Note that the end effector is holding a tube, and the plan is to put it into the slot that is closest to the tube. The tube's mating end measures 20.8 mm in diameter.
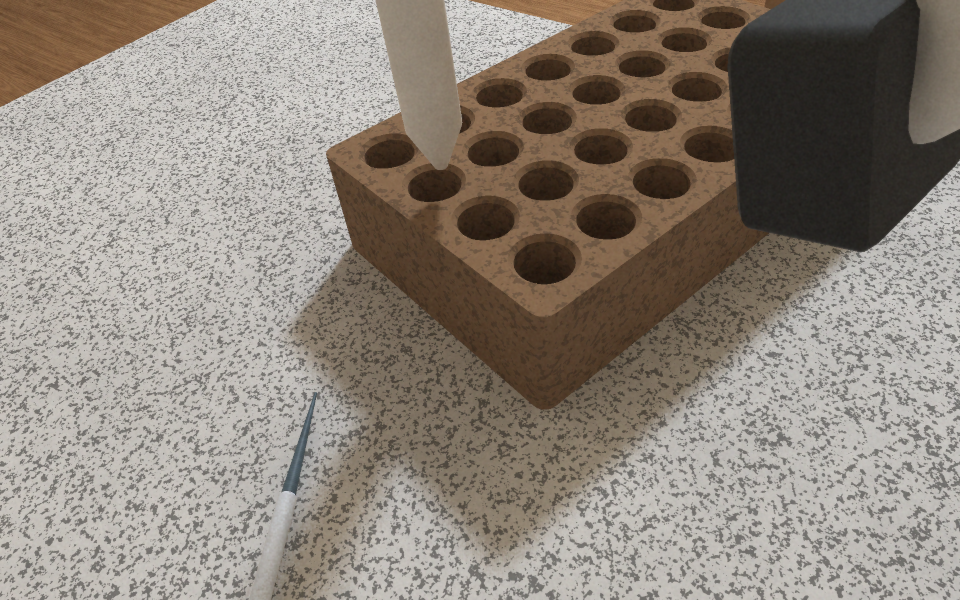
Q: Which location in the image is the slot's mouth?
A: (433,181)
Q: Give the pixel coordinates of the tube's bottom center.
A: (441,165)
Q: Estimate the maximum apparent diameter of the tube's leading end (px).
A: 14 px
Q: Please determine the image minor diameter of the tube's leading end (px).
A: 9 px
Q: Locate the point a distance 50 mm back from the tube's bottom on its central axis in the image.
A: (418,44)
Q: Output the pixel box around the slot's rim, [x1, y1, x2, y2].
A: [406, 165, 460, 198]
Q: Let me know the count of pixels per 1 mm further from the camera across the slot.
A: 1.5
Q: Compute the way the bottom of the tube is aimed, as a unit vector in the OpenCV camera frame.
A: [0.10, 0.62, 0.77]
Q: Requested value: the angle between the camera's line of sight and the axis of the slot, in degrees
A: 54 deg
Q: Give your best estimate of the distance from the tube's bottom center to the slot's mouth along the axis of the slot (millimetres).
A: 10.5 mm
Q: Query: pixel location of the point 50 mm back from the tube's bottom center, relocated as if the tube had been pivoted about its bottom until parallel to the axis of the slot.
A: (422,38)
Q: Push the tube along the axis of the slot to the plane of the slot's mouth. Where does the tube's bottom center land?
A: (444,187)
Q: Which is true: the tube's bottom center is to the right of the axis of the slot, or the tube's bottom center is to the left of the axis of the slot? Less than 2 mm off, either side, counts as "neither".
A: Right
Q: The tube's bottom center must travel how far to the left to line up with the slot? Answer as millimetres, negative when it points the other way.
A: 3.7
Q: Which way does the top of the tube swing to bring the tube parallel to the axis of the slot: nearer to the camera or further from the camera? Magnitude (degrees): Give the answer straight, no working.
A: Further, 4 deg
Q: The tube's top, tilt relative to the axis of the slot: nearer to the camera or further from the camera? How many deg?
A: Nearer, 4 deg
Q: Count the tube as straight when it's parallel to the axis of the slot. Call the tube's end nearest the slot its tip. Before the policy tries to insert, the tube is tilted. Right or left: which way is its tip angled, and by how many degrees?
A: Right, 2 degrees
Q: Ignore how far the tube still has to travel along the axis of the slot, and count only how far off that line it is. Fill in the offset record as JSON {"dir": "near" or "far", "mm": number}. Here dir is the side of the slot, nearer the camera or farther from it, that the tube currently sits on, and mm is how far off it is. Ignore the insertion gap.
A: {"dir": "near", "mm": 5.0}
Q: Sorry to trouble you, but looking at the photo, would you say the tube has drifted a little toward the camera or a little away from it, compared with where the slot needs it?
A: toward
